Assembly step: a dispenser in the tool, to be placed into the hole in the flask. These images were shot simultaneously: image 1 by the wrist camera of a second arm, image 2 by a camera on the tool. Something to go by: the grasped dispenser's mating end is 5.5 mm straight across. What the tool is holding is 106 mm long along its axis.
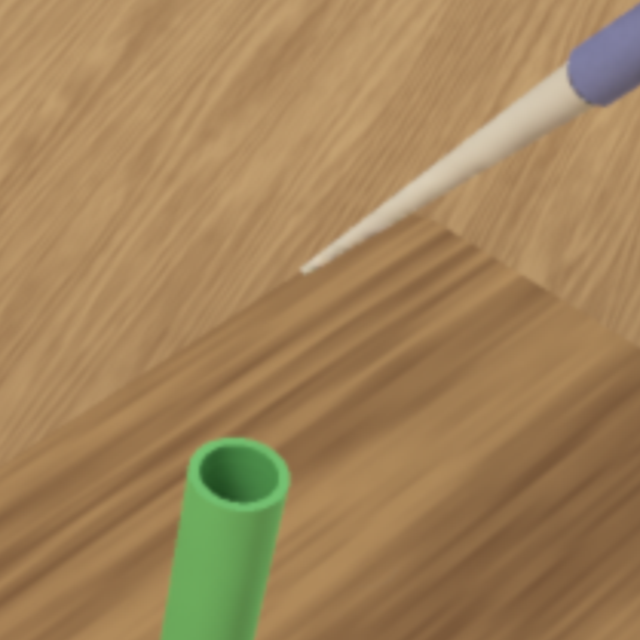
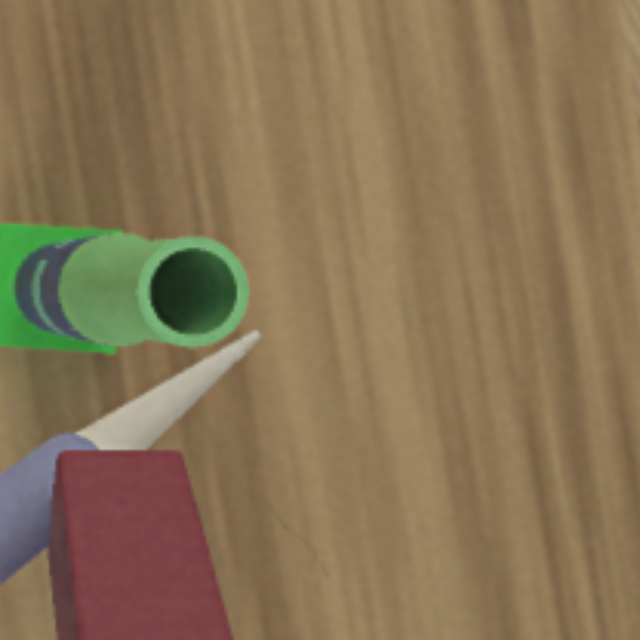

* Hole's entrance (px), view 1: (239, 473)
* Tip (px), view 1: (304, 270)
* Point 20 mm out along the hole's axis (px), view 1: (259, 367)
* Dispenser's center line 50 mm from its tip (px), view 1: (612, 63)
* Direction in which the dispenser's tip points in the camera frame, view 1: [-0.50, 0.29, 0.81]
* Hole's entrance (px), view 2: (193, 291)
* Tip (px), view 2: (255, 336)
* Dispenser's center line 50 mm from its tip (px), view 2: (61, 482)
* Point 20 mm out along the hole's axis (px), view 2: (226, 292)
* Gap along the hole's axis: 34.1 mm
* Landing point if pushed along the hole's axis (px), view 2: (193, 328)
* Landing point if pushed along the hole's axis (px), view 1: (264, 460)
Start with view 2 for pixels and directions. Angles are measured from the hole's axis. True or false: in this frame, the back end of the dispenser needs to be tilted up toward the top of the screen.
True
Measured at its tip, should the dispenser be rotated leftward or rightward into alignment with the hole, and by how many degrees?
Leftward, 31°
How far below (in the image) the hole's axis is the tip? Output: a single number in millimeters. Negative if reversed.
4.6
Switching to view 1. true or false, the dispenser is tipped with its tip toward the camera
false
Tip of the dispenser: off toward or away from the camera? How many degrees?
Away, 13°
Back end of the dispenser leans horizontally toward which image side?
Right
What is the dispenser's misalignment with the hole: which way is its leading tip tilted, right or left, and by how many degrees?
Left, 32 degrees
